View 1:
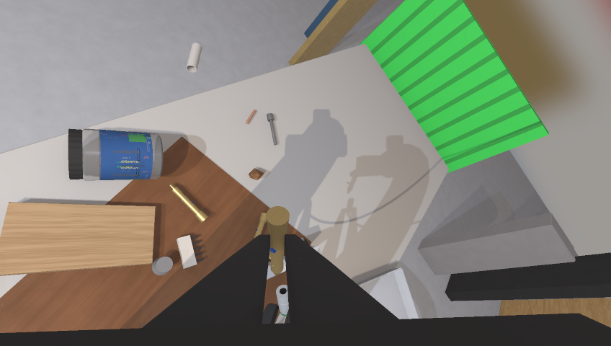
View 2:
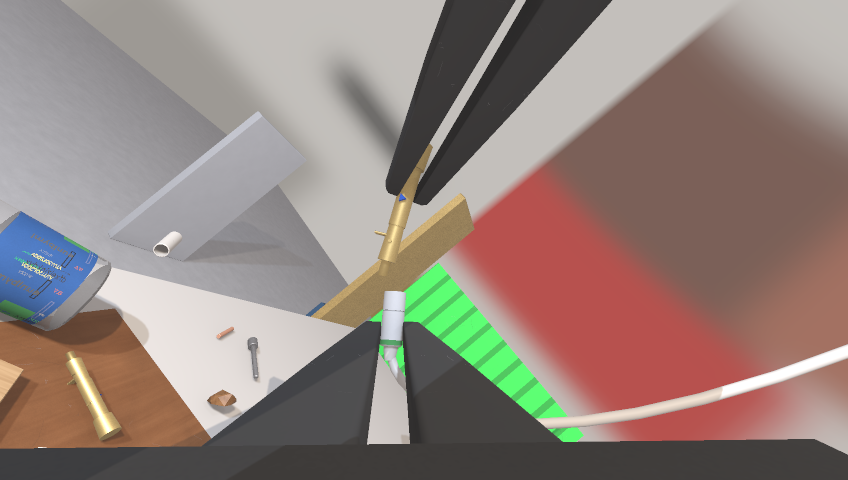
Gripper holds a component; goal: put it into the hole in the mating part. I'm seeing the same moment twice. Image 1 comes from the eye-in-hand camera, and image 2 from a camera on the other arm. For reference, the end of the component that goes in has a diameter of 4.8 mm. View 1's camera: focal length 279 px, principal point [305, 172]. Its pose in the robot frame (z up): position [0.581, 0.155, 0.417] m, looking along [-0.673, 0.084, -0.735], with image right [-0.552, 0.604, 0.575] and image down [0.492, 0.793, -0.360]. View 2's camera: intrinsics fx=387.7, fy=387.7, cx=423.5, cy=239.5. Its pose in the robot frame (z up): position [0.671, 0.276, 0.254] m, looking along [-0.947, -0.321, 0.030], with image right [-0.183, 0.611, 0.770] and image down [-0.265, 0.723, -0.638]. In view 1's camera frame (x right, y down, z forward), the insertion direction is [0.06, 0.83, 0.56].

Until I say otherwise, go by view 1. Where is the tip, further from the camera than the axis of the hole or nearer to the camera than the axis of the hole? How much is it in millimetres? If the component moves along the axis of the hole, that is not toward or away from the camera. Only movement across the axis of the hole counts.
further, 10.2 mm
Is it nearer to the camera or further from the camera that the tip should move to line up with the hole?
nearer
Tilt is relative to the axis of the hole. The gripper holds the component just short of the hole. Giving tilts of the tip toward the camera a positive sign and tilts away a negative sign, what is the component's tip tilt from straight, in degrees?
-13°
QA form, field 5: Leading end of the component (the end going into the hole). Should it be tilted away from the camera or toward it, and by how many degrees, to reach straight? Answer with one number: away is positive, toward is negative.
-13°
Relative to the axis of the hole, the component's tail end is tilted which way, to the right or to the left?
right
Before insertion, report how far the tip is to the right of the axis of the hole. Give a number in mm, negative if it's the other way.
-1.9
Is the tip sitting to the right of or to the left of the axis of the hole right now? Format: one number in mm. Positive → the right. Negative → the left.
-1.9
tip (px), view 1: [276, 272]
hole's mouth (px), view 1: [283, 291]
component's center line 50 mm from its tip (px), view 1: [277, 234]
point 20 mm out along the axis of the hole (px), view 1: [279, 273]
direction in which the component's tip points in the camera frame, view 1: [-0.08, 0.70, 0.71]
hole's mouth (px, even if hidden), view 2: [395, 292]
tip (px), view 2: [382, 275]
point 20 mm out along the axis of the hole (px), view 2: [398, 250]
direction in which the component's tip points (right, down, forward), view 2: [-0.27, 0.96, -0.12]
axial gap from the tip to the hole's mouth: 8.5 mm
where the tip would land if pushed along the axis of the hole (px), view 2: [380, 293]
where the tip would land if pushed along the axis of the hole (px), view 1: [278, 279]
